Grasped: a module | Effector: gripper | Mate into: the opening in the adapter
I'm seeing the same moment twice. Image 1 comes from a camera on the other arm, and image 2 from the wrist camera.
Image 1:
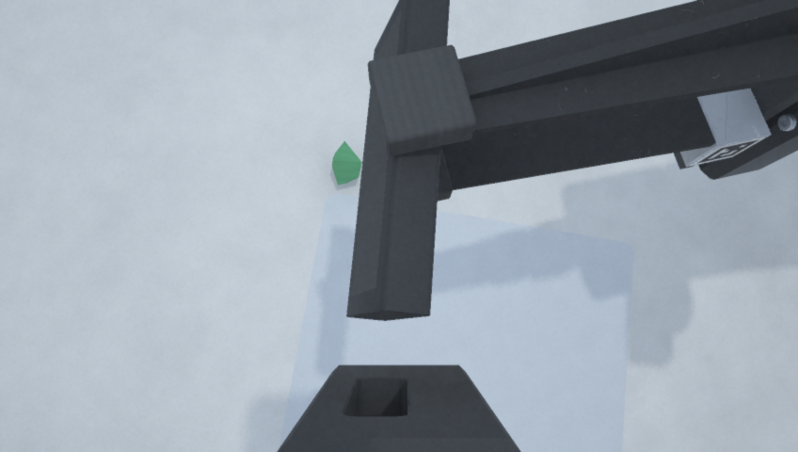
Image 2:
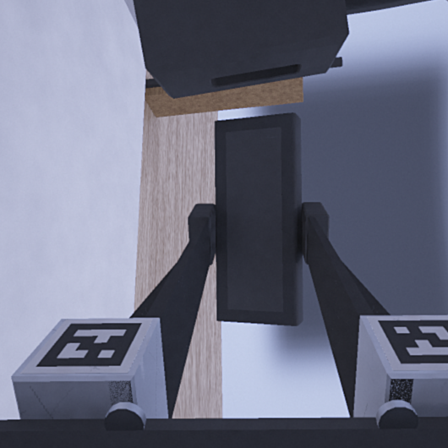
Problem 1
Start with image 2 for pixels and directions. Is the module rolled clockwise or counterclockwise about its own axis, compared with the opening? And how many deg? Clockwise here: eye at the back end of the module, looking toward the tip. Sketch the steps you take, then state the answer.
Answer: Across its tip, its midline runs from (218,123) to (298,115)
Matched to the opening, that would run from (215,120) to (299,119)
So it's rolled about 18° counterclockwise
Answer: counterclockwise, 18°
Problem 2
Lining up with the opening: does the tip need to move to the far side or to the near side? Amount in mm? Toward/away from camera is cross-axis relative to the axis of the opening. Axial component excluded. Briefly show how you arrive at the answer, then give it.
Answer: Image 2: tip at (257,119), opening at (255,76)
Image 1: tip at (383,316), opening at (379,393)
Let g be the gap along the axis, d the offset away from image 2's camera, and s the offset to the right in image 2
s ≈ -2.1 mm
In image 2 it looks 15.9 mm out along the axis: 0.97 g + 0.26 d = 15.9
In image 1 it looks 0.8 mm across the axis (right is positive): -1.0 d = 0.8
Solving: g = 16.6 mm, d = -0.8 mm
Answer: far side, 0.8 mm
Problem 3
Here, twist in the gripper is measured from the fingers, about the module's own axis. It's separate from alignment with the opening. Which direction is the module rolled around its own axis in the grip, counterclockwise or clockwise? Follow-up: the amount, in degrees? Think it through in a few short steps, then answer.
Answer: Across its tip, its midline runs from (218,123) to (298,115)
Square in the fingers, that would run from (215,120) to (299,119)
So it's rolled about 18° counterclockwise
Answer: counterclockwise, 18°
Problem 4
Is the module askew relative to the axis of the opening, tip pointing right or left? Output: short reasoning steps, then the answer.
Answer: Tip at (257,119)
50 mm back along its center line: (258,248)
If it were straight, that would be at (277,245)
The difference has a component of 18.6 px left
At about 2.54 px/mm, that's 18.6 / 2.54 = 7.3 mm
Its back end leans asin(7.3 / 50) = 8° that way, so its tip points right
Answer: right
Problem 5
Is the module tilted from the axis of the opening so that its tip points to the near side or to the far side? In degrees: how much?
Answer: far side, 5°
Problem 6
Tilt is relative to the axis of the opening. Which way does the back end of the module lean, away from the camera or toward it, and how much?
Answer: Toward the camera, 5 degrees.
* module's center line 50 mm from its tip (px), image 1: (400,119)
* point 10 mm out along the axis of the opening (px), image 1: (379,347)
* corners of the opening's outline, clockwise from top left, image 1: (357,377), (407,377), (410,415), (342,415)
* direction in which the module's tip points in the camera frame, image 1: [-0.08, 0.97, -0.25]
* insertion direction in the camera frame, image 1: [0.00, 0.99, -0.10]
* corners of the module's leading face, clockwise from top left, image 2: (212,120), (295,112), (301,119), (223,126)
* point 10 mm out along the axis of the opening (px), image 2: (259,102)
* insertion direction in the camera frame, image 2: [-0.16, -0.98, -0.07]
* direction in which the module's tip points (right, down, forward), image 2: [-0.01, -1.00, 0.00]
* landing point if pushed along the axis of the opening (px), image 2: (250,76)
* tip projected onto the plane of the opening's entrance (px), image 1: (383,391)
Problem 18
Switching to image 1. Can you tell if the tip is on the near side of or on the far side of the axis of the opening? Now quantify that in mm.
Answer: far side, 2.1 mm
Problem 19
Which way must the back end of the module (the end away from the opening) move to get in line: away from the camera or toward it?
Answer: Toward it
